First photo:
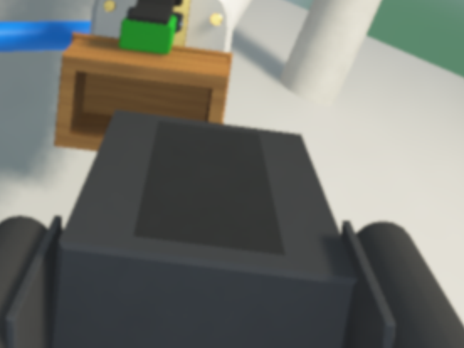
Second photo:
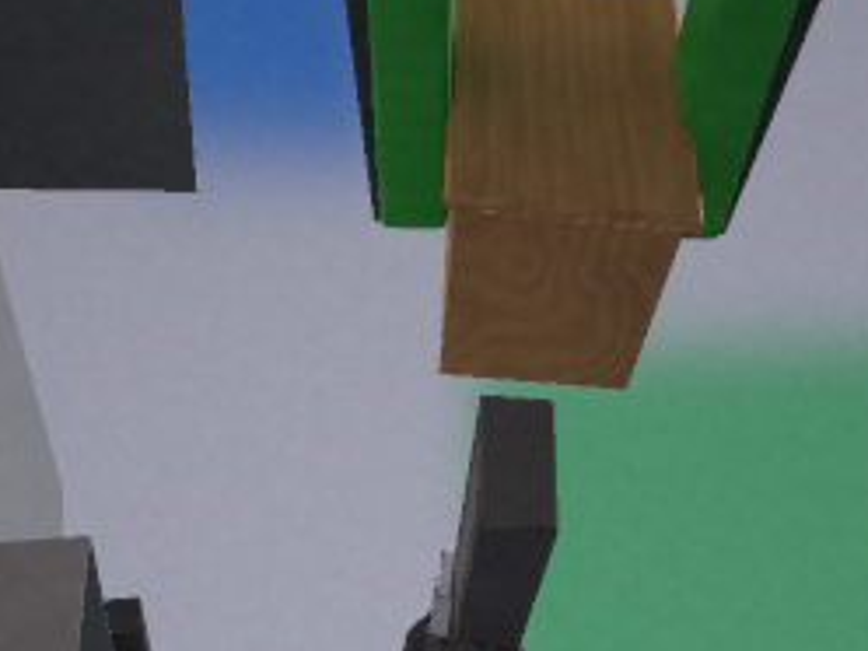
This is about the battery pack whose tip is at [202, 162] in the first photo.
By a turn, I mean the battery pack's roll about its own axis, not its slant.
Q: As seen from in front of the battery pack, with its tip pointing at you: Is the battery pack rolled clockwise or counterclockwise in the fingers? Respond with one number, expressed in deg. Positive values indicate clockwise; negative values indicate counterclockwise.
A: -6.8
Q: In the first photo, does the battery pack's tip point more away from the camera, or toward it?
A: away
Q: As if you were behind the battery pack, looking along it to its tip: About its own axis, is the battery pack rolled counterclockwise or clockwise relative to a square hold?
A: clockwise
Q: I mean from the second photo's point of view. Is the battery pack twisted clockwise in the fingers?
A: no
